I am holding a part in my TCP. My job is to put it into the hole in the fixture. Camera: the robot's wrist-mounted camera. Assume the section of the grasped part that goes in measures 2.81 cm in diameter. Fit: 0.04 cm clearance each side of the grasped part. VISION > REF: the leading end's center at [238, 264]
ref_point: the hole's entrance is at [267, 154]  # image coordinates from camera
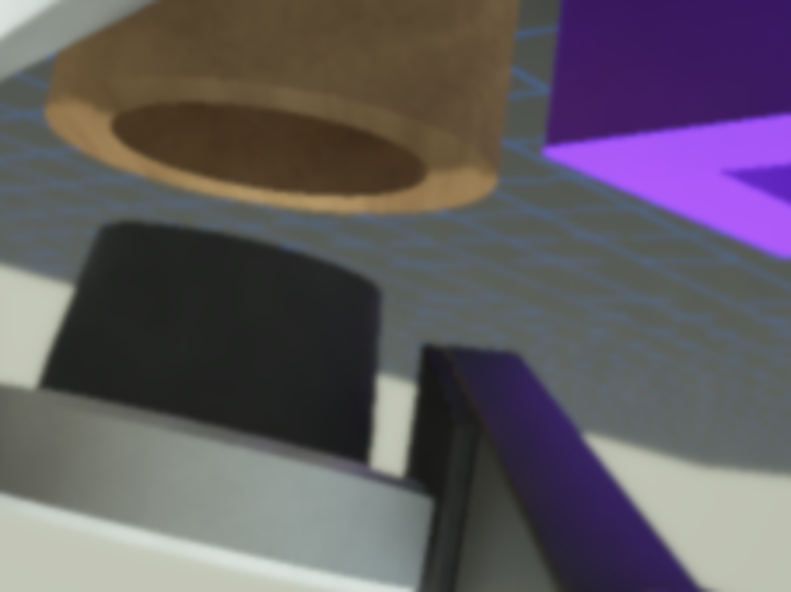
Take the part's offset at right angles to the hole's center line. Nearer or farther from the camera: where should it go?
farther
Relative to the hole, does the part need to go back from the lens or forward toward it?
Back from the lens, 5.2 mm.
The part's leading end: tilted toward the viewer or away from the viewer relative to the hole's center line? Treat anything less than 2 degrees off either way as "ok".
ok
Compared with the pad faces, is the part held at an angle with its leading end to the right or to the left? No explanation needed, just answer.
Right
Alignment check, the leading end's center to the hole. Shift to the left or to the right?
Right
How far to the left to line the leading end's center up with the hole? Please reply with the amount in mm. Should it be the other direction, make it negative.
-1.0
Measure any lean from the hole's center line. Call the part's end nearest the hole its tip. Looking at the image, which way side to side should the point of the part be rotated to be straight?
Left
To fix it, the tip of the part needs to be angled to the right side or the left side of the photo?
It needs to be angled to the left side.
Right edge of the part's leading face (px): [381, 296]
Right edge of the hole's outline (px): [426, 179]
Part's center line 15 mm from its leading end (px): [199, 437]
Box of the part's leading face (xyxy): [98, 221, 381, 302]
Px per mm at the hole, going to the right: 11.0
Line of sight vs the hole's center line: 75 degrees
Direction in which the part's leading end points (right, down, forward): [0.23, -0.96, 0.19]
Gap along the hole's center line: 11.3 mm
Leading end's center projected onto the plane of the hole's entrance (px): [258, 137]
